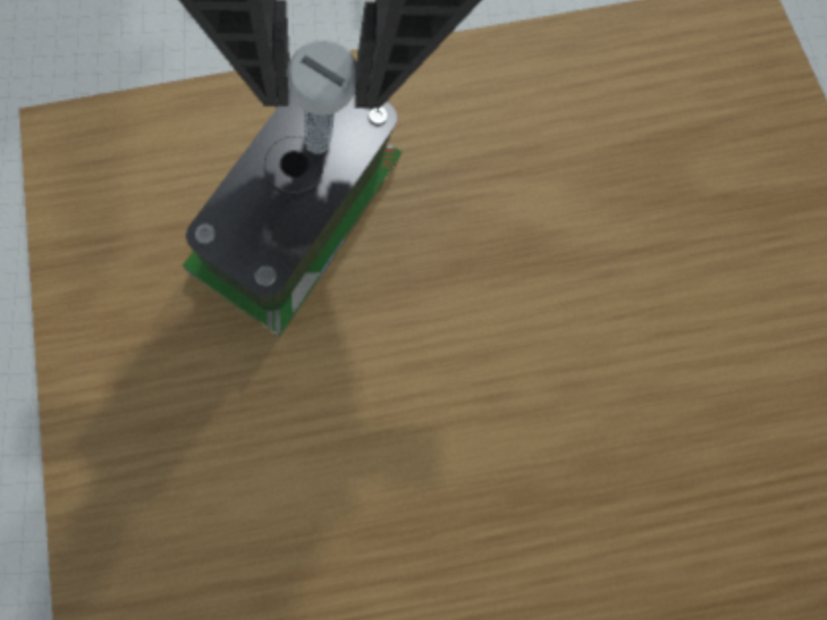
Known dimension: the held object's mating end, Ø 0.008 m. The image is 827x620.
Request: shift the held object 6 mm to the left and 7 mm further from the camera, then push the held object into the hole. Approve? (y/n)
No. That move goes the wrong way. Swing the held object's upper end 3° further from the camera, pivoting on its leading end. Move the held object 6 mm to the left and 7 mm nearer to the camera. Then push it straight in.
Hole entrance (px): (294, 164)
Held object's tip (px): (317, 140)
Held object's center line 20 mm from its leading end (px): (319, 116)
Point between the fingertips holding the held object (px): (321, 90)
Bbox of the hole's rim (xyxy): [279, 150, 308, 178]
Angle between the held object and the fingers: 5°
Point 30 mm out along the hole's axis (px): (293, 123)
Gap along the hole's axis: 0 mm
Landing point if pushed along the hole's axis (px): (317, 141)
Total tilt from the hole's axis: 3°
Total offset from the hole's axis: 10 mm
